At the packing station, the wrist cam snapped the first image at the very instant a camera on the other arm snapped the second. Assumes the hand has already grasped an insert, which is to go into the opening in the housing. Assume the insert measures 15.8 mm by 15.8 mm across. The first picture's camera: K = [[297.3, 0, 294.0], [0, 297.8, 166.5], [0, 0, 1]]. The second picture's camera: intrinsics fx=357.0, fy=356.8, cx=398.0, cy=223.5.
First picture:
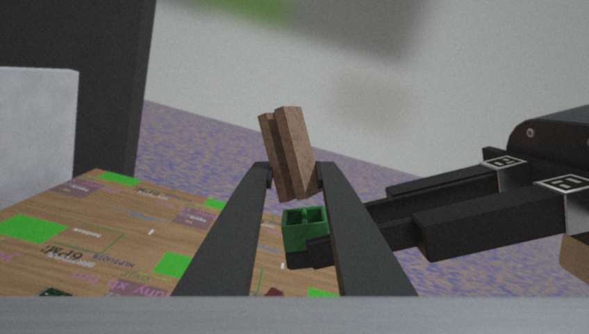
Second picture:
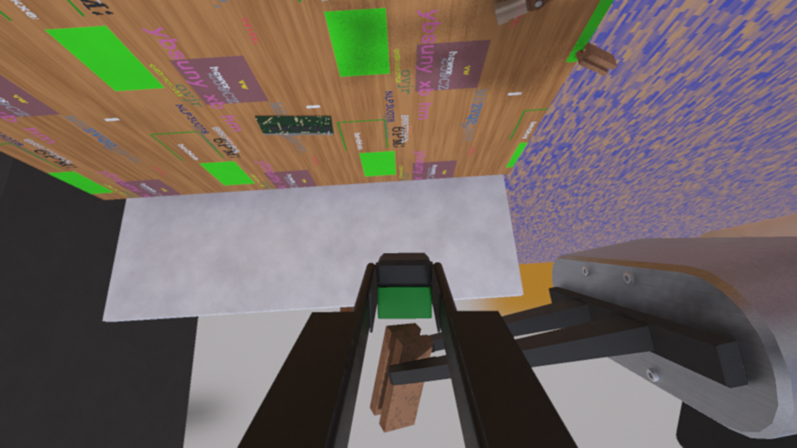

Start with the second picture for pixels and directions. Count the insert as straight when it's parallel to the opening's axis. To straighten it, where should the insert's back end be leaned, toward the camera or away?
It should be leaned toward the camera.

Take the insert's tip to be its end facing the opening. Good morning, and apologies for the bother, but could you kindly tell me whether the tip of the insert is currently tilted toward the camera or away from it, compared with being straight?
Toward

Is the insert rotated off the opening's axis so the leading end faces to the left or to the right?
Right

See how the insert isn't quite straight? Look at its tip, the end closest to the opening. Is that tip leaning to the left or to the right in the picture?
Right

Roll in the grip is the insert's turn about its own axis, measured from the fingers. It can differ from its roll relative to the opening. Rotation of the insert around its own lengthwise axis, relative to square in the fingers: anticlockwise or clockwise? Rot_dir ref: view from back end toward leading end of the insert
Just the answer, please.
Clockwise

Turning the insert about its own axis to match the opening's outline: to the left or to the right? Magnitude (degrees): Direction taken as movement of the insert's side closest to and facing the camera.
Left, 30°

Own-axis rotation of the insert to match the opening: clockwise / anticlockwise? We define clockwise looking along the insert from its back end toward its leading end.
Anticlockwise
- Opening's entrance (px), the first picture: (303, 215)
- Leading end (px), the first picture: (301, 197)
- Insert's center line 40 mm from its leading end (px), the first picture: (281, 117)
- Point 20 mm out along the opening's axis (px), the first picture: (299, 177)
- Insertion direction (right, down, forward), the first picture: [0.13, 0.97, 0.23]
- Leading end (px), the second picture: (409, 333)
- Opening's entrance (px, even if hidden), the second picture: (404, 310)
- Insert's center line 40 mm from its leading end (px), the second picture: (392, 410)
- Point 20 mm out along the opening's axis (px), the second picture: (405, 354)
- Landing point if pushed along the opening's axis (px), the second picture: (409, 310)
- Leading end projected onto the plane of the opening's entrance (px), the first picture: (303, 217)

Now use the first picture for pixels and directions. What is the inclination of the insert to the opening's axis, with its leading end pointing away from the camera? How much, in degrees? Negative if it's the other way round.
-12

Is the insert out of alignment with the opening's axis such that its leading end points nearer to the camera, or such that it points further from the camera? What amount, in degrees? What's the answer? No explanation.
Nearer, 12°

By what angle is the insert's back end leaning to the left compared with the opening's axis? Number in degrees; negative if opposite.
7

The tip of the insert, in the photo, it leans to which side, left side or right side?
right
